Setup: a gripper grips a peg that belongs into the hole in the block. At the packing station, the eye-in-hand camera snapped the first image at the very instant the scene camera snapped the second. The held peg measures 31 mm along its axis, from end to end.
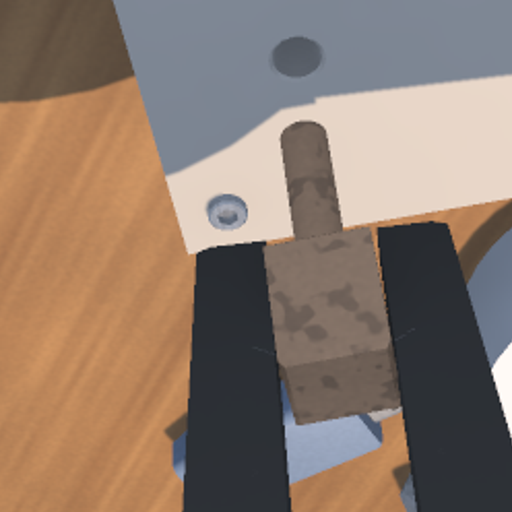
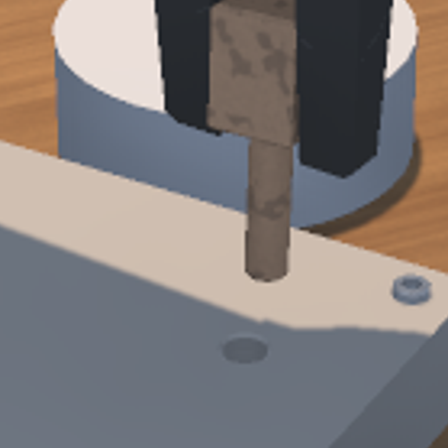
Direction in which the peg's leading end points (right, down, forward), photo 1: [-0.11, -0.73, 0.67]
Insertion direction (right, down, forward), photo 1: [-0.07, -0.66, 0.75]
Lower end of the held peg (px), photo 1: x=303, y=135
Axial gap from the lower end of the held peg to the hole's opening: 0.75 cm
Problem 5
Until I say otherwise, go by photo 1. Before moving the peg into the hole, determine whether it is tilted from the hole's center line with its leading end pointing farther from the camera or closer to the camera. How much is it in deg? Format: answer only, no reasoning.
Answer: 6° closer
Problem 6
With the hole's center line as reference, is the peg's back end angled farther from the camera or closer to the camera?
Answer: Farther
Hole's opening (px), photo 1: x=297, y=59
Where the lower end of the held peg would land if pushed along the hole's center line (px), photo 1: x=297, y=88
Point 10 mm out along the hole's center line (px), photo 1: x=304, y=121
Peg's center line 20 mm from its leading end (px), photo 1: x=327, y=290
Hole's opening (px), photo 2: x=244, y=347
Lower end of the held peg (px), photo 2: x=266, y=273
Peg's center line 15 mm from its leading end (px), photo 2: x=271, y=143
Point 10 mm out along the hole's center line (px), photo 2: x=244, y=268
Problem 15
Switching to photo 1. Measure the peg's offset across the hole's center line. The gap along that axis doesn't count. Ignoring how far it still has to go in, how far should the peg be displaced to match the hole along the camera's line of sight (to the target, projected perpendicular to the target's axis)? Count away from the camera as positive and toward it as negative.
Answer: -3.7 mm
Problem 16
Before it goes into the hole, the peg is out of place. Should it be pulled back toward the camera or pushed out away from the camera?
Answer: Pulled back
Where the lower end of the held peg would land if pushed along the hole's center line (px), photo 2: x=265, y=332
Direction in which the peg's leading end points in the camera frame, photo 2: [-0.03, 0.89, 0.46]
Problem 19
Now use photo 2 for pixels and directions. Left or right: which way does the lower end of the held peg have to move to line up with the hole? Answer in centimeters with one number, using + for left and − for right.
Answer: 0.23
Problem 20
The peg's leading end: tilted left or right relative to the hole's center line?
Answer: Left
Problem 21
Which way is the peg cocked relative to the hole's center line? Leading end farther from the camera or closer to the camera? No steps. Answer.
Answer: Closer
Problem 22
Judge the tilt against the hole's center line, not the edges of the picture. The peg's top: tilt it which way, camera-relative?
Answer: Toward the camera.
